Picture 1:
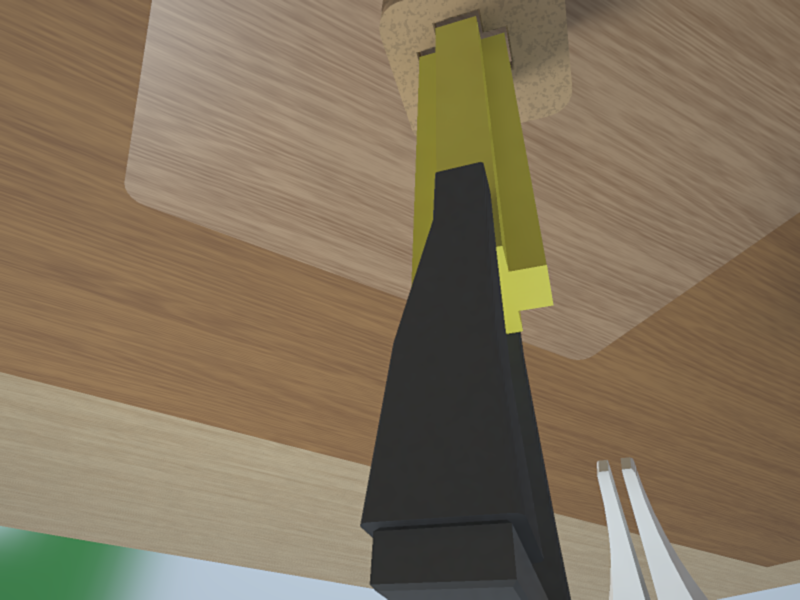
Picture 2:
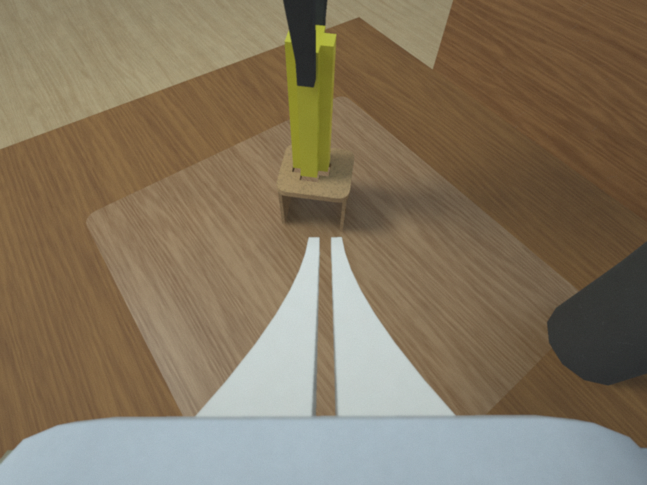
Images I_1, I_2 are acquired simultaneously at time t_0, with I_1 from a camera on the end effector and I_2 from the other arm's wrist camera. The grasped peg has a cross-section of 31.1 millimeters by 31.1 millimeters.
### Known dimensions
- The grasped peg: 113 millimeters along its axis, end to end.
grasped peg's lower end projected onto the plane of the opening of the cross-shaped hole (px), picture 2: (311, 166)
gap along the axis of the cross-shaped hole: 3.4 mm
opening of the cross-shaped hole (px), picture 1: (465, 60)
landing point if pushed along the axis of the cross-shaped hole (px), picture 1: (464, 59)
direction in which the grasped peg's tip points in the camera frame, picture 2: [-0.02, 0.53, 0.85]
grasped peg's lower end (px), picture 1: (465, 63)
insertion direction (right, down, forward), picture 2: [-0.02, 0.53, 0.85]
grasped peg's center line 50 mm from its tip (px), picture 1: (471, 142)
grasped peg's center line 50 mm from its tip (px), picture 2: (311, 118)
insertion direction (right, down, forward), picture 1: [0.04, -0.77, 0.64]
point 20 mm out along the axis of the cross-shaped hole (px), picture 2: (311, 150)
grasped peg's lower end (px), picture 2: (311, 163)
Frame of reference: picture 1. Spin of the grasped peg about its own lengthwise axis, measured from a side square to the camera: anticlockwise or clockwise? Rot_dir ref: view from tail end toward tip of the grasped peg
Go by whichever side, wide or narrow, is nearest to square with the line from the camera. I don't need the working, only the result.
anticlockwise
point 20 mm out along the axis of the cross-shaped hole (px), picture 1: (468, 88)
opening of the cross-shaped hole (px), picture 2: (311, 167)
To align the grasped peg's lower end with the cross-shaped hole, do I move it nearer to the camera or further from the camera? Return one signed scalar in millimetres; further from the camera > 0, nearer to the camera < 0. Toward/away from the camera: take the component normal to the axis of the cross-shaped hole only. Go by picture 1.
0.6
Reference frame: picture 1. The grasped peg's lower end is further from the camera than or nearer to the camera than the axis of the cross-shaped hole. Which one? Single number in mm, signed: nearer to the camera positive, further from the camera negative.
0.6
